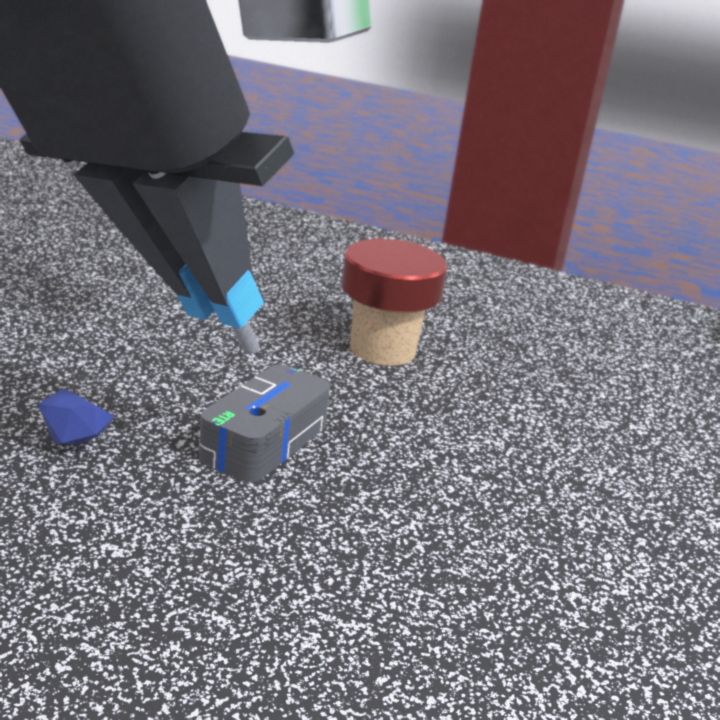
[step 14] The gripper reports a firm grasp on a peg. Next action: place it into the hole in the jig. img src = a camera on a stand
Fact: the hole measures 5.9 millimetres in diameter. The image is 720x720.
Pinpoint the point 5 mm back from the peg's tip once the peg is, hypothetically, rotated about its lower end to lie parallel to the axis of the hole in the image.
x=253, y=336
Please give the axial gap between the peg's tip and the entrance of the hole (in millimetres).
22.0 mm
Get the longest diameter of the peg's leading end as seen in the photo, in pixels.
13 px
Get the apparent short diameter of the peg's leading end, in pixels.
8 px
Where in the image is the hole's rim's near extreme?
x=256, y=415
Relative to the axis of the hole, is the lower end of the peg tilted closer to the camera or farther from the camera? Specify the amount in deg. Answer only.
Farther, 15°
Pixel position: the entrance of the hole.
x=257, y=411
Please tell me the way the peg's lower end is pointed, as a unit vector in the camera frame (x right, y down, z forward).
[0.27, 0.71, 0.66]
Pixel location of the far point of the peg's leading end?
x=251, y=345
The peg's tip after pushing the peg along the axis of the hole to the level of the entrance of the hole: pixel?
x=247, y=407
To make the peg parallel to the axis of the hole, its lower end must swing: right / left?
Left
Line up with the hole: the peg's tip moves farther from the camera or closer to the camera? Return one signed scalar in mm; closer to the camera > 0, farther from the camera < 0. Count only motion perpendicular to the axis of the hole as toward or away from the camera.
2.3
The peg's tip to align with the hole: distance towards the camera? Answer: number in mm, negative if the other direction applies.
2.3
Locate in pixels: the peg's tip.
x=252, y=349
